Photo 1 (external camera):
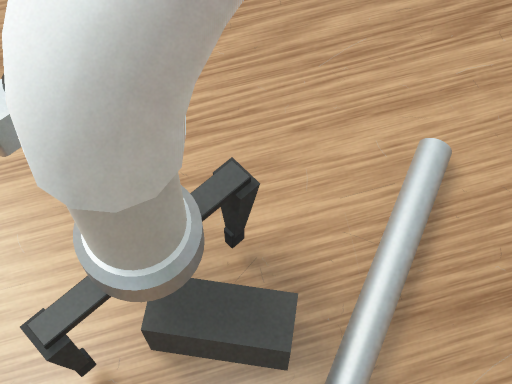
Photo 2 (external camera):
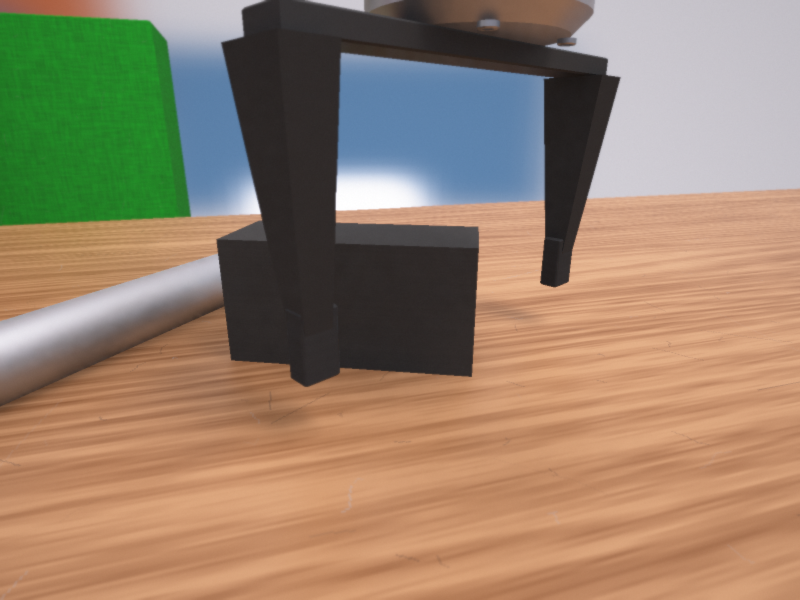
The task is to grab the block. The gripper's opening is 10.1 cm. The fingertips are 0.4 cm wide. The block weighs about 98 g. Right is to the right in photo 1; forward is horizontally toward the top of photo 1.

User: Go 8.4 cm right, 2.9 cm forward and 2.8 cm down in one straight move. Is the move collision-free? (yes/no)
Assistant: no
